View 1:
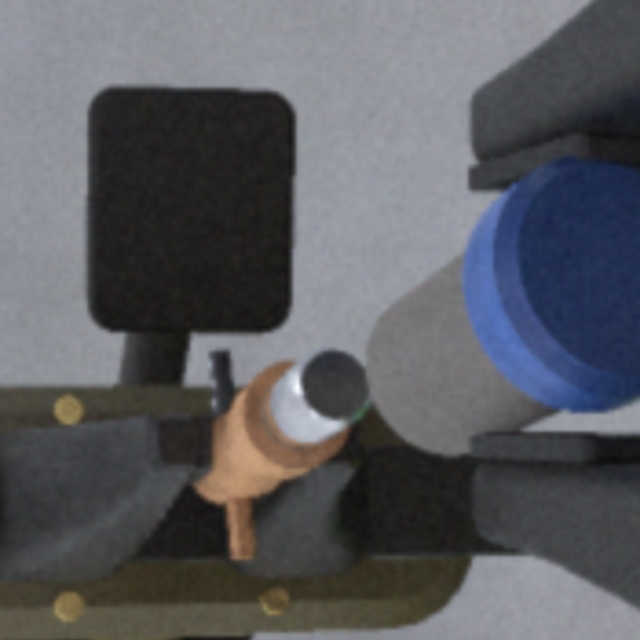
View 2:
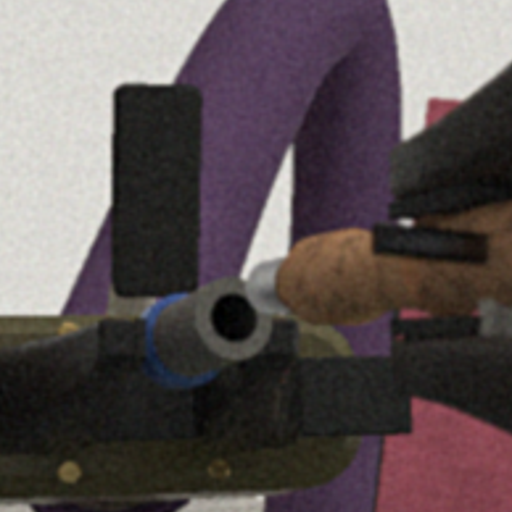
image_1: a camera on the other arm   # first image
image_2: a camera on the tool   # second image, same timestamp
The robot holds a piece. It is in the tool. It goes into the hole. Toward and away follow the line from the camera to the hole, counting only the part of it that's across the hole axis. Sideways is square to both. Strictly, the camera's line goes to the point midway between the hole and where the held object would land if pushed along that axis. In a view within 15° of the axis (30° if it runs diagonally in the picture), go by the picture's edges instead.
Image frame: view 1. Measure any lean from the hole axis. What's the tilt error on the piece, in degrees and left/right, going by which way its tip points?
8.8° left
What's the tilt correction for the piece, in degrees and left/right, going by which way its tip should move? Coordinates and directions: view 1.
8.8° right
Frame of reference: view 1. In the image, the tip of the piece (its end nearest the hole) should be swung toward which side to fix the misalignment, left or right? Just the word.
right
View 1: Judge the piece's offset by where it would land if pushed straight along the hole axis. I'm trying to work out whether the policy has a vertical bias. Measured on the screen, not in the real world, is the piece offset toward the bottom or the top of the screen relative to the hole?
Top
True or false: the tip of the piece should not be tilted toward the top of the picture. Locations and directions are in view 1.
False
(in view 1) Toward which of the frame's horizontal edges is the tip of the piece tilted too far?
Toward the bottom edge
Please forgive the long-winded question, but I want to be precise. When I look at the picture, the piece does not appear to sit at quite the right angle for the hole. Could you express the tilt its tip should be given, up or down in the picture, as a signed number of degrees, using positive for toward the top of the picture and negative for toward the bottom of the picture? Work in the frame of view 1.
+5.4°
